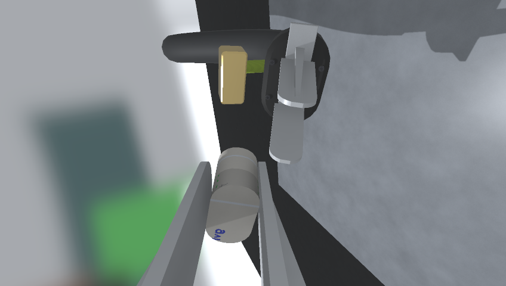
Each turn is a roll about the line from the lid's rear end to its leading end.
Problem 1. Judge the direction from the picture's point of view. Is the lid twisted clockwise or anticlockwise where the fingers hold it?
Clockwise
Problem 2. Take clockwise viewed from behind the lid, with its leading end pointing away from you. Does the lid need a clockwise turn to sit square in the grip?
No
